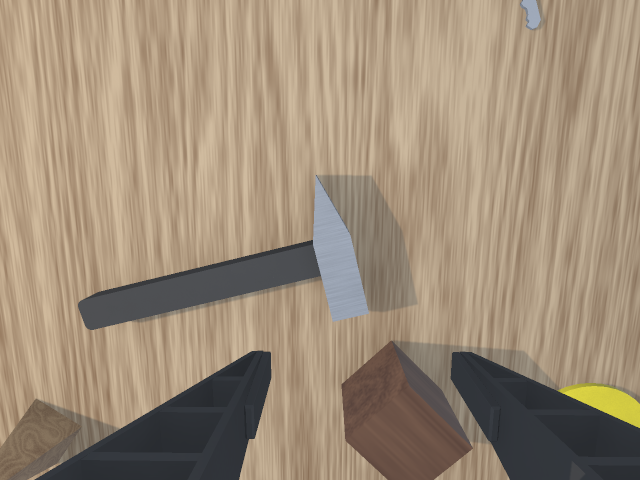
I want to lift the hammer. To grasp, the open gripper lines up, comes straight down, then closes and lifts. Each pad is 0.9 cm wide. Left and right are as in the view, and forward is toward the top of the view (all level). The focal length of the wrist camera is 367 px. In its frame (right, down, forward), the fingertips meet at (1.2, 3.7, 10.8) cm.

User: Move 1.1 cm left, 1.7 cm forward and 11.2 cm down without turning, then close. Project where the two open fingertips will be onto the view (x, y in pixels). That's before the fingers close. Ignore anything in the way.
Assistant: (279, 240) and (369, 240)

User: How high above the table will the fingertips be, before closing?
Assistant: 2.6 cm

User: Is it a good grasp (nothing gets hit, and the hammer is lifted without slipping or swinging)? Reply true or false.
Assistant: false

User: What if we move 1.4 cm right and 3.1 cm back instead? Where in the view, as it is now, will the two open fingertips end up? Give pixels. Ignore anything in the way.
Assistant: (319, 455) and (491, 457)

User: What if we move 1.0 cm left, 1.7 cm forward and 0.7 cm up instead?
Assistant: (227, 318) and (424, 318)
